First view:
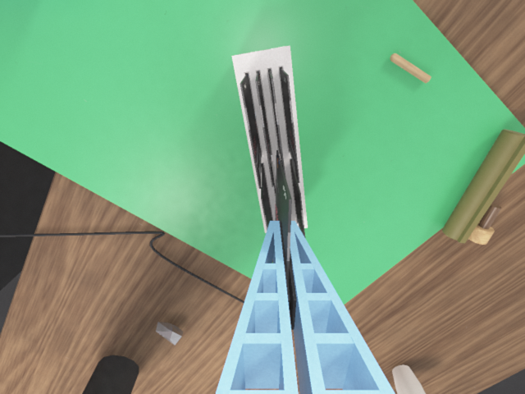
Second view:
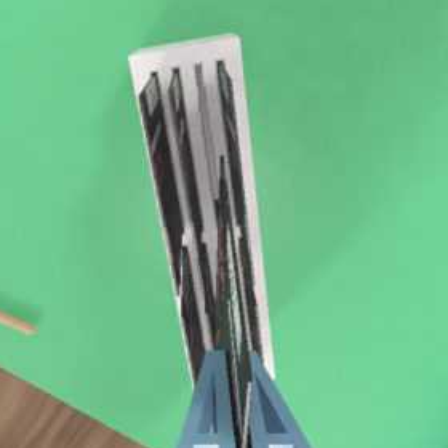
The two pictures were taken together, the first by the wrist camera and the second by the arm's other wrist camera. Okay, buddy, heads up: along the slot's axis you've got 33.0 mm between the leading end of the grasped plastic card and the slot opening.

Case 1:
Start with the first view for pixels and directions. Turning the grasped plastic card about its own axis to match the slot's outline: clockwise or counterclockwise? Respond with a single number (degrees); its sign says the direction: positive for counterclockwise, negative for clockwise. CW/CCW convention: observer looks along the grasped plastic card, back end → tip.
9
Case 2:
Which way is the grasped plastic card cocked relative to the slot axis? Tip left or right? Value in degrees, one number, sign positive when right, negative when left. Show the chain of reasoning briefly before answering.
Tip at [276, 193]
50 mm back along its center line: [281, 228]
If it were straight, that would be at [281, 243]
The difference has a component of 1.5 px right
At about 2.18 px/mm, that's 1.5 / 2.18 = 0.7 mm
Its back end leans asin(0.7 / 50) = 1° that way, so its tip points left
Final answer: -1
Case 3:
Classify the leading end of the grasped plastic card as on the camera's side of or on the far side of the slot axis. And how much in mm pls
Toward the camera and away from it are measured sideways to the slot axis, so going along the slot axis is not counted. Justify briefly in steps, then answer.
The first view: tip at [276, 193], slot at [276, 195]
The second view: tip at [218, 240], slot at [209, 151]
Let g be the gap along the axis, d the offset away from the first view's camera, and s the offset to the right in the first view
s ≈ -0.1 mm
In the first view it looks -1.5 mm out along the axis: 0.47 g + 0.88 d = -1.5
In the second view it looks 26.1 mm out along the axis: 0.22 g - 0.98 d - 0.04 s = 26.1
Solving: g = 32.9 mm, d = -19.3 mm
Final answer: camera's side, 19.3 mm
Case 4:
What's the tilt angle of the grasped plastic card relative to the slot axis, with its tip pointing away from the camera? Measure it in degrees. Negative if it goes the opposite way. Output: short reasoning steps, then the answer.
Tip at [276, 193]
50 mm back along its center line: [281, 228]
If it were straight, that would be at [281, 243]
The difference has a component of 13.7 px towards the camera
At about 1.77 px/mm, that's 13.7 / 1.77 = 7.7 mm
Its back end leans asin(7.7 / 50) = 9° that way, so its tip points away from the camera
Final answer: 9
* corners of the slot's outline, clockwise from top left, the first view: [270, 162], [273, 162], [282, 224], [279, 225]
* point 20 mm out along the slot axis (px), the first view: [277, 209]
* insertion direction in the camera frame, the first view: [0.00, -0.47, 0.88]
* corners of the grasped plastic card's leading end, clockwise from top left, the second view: [220, 159], [223, 159], [217, 307], [215, 307]
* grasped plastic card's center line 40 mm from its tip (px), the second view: [226, 324]
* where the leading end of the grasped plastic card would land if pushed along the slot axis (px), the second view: [214, 206]
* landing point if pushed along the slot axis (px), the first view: [274, 172]
